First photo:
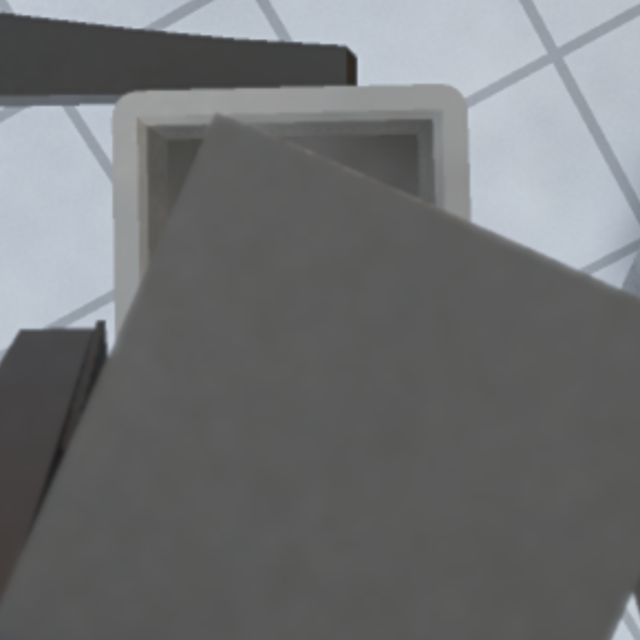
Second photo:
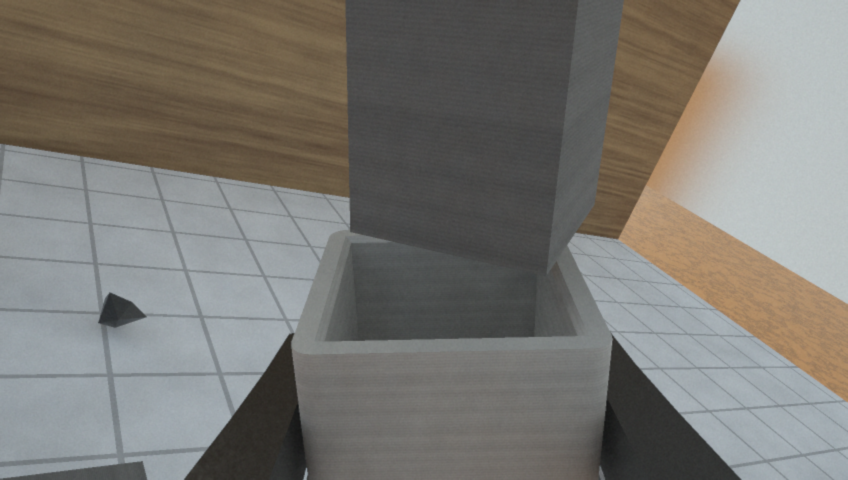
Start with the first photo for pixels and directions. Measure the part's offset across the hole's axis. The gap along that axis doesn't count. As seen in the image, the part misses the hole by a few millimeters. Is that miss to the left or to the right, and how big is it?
To the right, 6.3 mm
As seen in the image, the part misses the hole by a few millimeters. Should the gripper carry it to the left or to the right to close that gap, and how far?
To the left, 6.3 mm
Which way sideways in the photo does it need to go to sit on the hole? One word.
left
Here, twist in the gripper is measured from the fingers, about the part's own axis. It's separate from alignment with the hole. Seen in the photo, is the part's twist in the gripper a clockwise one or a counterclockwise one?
It's a clockwise twist.
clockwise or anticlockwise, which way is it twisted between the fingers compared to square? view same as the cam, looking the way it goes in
clockwise
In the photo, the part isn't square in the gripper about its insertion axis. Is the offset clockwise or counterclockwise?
Clockwise
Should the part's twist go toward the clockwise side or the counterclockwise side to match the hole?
counterclockwise
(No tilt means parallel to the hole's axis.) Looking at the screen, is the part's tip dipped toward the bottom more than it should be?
No
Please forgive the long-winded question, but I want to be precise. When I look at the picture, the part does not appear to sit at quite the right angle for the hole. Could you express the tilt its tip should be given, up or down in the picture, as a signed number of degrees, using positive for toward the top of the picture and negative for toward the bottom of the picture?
-3.2°
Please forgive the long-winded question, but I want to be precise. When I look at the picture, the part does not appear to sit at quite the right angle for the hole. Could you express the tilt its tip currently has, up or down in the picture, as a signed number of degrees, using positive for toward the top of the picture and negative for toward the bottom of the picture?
+3.2°
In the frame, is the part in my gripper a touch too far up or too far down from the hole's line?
down
